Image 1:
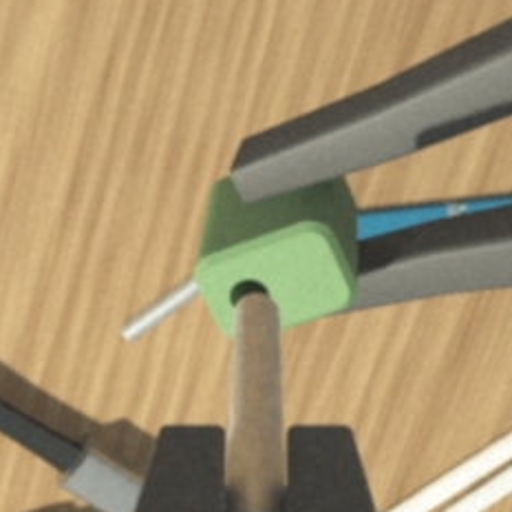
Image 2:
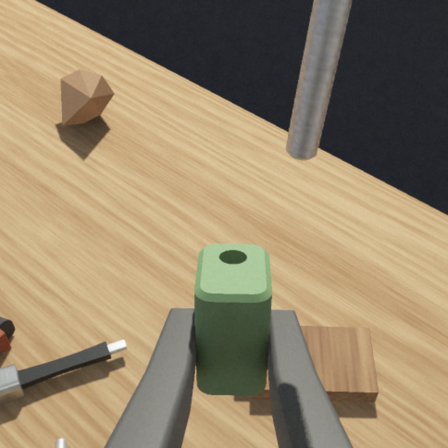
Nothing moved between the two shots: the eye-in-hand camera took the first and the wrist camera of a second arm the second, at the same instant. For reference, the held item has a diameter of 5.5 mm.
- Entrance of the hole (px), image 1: [250, 297]
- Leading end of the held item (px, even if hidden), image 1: [256, 311]
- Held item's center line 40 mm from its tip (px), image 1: [255, 484]
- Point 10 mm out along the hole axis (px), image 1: [245, 335]
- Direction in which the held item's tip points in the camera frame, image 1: [-0.05, -0.45, 0.89]
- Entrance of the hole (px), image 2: [233, 257]
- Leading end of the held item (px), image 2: [300, 155]
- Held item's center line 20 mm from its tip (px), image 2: [325, 36]
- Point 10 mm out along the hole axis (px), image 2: [233, 213]
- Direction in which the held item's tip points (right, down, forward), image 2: [-0.14, 0.77, 0.63]
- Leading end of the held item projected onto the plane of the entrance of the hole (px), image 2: [289, 278]
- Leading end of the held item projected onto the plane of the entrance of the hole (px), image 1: [268, 212]
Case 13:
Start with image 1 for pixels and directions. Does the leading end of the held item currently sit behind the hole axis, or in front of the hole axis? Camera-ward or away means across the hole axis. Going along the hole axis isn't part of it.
In front
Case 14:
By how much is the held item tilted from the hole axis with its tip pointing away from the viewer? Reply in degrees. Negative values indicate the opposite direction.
8
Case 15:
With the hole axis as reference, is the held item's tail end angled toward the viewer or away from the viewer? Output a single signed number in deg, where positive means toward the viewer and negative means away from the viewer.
8
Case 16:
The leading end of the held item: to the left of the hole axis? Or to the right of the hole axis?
Right
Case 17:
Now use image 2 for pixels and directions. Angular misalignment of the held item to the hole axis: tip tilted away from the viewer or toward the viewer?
Away
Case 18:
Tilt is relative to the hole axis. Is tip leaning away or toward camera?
away
